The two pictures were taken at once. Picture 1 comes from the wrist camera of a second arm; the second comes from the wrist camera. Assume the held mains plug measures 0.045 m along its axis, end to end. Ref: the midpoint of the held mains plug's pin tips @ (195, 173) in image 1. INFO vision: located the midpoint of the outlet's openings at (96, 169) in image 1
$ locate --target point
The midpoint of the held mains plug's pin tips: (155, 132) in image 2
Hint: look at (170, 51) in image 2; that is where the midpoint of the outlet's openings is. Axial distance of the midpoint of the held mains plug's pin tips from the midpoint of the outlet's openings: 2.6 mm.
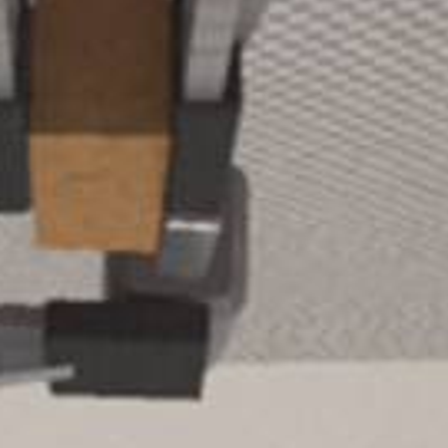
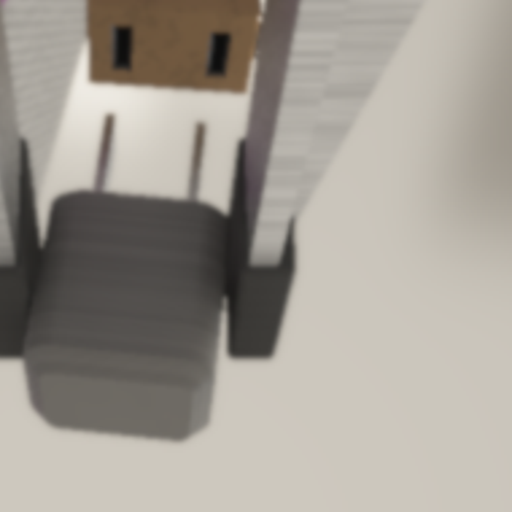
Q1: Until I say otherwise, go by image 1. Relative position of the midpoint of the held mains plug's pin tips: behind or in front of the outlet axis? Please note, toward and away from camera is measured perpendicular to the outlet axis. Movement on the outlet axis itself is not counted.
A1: Behind

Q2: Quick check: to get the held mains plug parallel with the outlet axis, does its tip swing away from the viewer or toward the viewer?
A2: Away

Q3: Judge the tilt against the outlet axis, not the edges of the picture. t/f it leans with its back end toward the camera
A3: false

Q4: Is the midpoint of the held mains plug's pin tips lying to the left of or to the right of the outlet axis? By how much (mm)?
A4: 12 mm right

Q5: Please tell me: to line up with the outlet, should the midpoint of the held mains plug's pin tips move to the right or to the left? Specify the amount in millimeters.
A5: 12 mm left

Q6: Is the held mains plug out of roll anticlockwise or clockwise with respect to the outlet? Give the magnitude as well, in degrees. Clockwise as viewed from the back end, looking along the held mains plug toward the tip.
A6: 2 deg anticlockwise

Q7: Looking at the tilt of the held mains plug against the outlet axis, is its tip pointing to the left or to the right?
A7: Right

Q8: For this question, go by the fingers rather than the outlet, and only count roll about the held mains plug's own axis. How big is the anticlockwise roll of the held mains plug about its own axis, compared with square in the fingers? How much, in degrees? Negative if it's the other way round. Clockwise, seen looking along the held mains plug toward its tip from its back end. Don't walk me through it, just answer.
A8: 0
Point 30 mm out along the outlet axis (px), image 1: (93, 276)
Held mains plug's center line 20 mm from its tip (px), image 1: (178, 238)
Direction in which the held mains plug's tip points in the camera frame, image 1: [0.04, -0.23, -0.97]
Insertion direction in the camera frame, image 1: [0.01, -0.29, -0.96]
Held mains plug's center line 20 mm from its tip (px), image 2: (139, 248)
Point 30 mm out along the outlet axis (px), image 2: (158, 245)
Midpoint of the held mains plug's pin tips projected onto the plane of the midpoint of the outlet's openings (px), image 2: (156, 117)
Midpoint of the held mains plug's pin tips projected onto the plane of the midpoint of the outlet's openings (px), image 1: (197, 162)
